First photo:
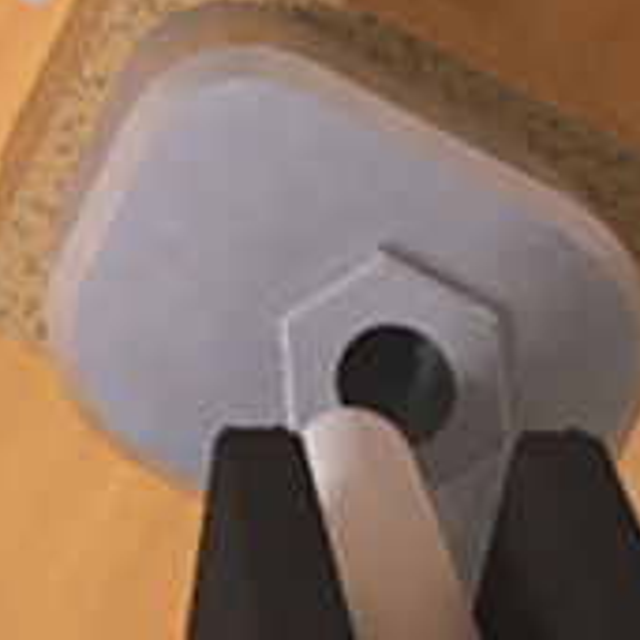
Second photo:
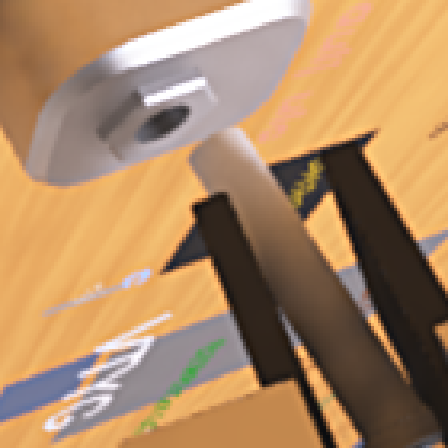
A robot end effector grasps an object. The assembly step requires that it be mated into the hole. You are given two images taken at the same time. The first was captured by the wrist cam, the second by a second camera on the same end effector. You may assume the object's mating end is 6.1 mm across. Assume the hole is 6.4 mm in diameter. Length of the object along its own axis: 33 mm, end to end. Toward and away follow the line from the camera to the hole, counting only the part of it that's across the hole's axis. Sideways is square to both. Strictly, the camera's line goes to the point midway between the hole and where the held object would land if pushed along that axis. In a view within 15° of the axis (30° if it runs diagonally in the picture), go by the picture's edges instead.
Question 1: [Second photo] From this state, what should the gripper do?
Shift the object 0.0032 m left and 0.0019 m to the far side. Then push it straight in.
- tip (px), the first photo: x=354, y=471
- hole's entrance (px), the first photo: x=395, y=385
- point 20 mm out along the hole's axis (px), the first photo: x=479, y=596
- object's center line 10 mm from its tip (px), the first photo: x=388, y=587
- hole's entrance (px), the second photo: x=162, y=124
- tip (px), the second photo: x=215, y=146
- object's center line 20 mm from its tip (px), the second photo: x=328, y=323
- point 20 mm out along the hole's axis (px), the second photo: x=268, y=292
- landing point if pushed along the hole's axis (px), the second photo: x=185, y=101
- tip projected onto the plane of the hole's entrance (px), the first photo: x=338, y=420
